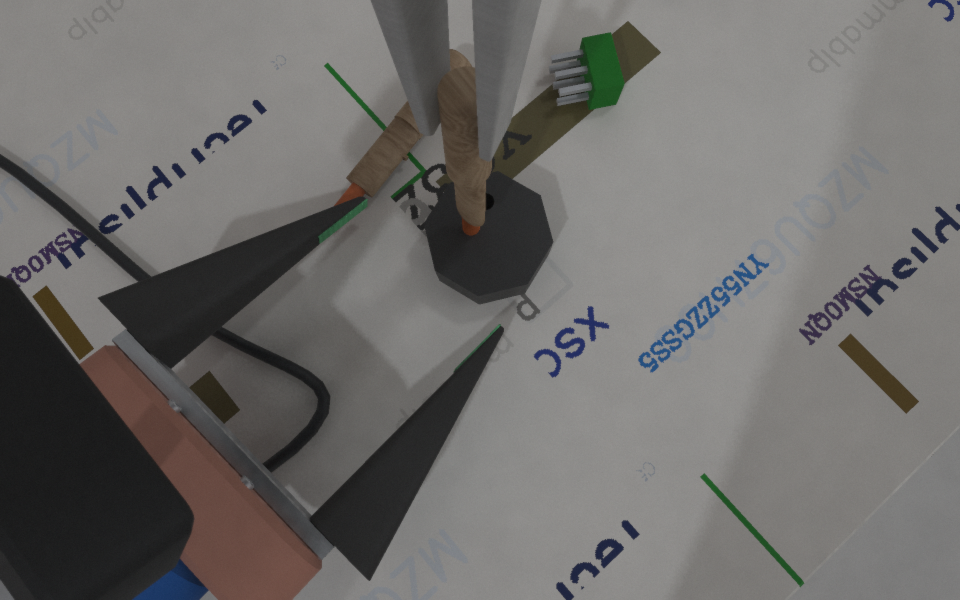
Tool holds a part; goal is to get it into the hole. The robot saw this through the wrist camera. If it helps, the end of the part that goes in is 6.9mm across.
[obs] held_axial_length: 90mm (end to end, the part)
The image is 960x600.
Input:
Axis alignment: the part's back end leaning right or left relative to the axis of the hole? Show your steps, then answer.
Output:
Leading end at [471, 227]
50 mm back along its center line: [468, 168]
If it were straight, that would be at [464, 180]
The difference has a component of 5.3 px right
At about 3.16 px/mm, that's 5.3 / 3.16 = 1.7 mm
Its back end leans asin(1.7 / 50) = 2° that way, so its leading end points left
Answer: Right
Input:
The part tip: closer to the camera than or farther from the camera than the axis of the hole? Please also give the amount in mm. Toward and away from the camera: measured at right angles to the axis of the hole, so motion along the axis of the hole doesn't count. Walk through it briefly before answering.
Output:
Leading end at [471, 227], hole at [485, 201]
Gap along the axis ≈ 0.4 mm
Pushed straight in, it lands at [471, 228]
Its miss has a component of 25.0 px closer to the camera
Scale that way ≈ 2.37 px/mm
Offset = 25.0 / 2.37 = 10.5 mm
Answer: Closer, 10.5 mm
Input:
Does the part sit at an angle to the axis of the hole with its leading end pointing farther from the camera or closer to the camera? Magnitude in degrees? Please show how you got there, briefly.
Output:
If it were straight, the part would be seen about 17° from end-on
It's seen about 22° from end-on
Its back end leans 22 - 17 = 5° farther from the camera, so its leading end points closer to the camera
Answer: Closer, 5°
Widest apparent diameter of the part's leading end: 17 px
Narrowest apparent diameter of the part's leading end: 16 px
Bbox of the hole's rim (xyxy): [476, 193, 494, 210]
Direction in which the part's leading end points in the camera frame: [0.00, 0.25, 0.97]
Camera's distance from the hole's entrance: 23.6 cm
